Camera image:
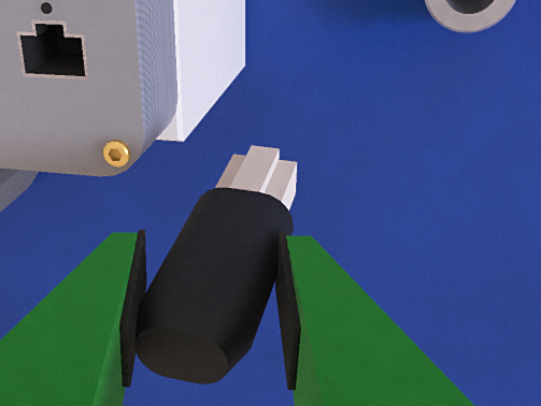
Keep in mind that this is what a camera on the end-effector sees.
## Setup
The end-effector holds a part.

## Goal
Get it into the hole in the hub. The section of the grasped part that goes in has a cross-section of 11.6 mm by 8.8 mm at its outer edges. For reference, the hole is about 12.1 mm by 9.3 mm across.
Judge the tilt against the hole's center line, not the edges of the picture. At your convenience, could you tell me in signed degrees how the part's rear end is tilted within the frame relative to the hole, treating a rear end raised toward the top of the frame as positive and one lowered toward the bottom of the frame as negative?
-7.3°
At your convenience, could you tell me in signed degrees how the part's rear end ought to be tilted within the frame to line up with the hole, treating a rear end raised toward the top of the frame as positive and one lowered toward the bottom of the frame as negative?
+7.3°
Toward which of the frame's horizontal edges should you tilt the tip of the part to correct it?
Toward the bottom edge
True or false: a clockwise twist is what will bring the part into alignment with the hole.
False
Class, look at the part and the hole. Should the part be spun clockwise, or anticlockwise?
anticlockwise
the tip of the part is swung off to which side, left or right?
right
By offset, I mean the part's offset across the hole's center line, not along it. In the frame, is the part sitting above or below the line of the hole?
Below
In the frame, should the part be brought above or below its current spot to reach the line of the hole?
Above
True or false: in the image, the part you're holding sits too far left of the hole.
False
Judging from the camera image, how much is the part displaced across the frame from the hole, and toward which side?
40.9 mm toward the right
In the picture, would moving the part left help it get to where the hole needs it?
Yes
